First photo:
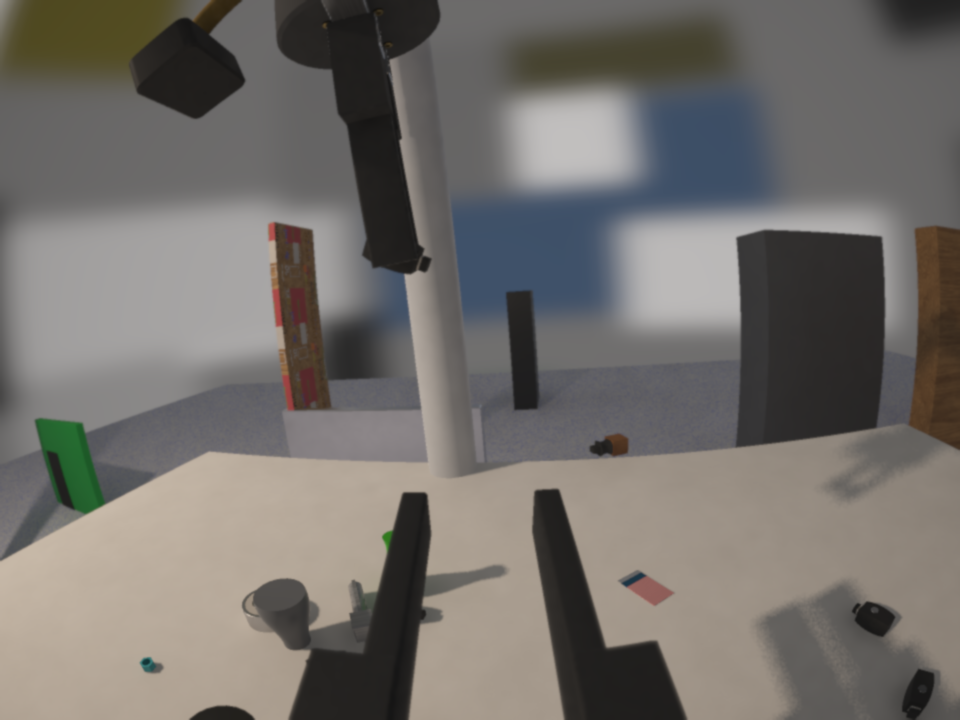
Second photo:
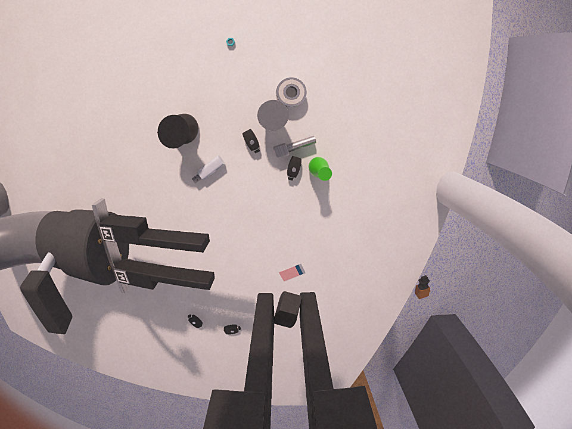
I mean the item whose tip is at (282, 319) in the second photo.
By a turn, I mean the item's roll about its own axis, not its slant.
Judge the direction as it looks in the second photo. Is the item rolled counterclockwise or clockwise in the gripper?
Clockwise
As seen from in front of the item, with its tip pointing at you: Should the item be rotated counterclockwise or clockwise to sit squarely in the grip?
Clockwise
